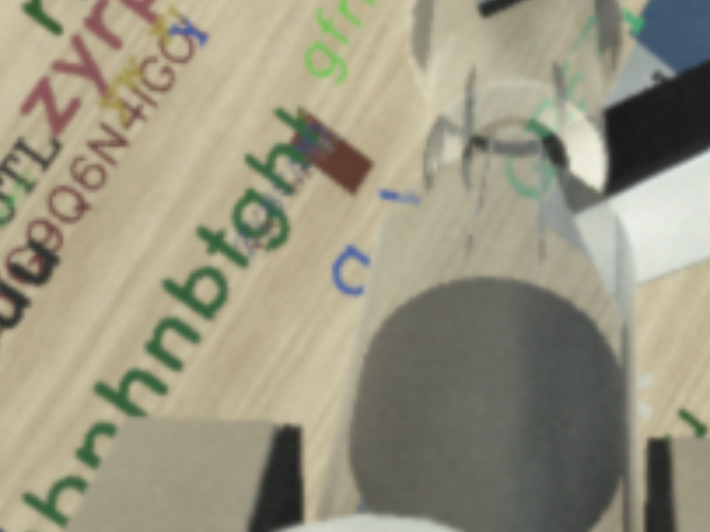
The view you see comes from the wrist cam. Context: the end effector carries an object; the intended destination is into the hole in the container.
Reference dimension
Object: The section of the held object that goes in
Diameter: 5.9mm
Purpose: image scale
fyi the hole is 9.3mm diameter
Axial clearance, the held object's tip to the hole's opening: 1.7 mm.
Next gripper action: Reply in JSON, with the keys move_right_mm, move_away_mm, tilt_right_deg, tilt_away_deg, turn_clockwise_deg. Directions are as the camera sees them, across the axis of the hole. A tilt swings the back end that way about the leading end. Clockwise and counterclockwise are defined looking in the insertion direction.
{"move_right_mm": 0.0, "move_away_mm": 2.3, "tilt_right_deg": 3, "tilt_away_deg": -2, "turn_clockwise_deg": 0}
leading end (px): [515, 151]
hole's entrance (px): [515, 167]
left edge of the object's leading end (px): [487, 150]
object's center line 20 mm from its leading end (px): [501, 286]
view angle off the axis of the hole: 27.0°
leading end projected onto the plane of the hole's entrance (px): [515, 142]
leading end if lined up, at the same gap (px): [515, 176]
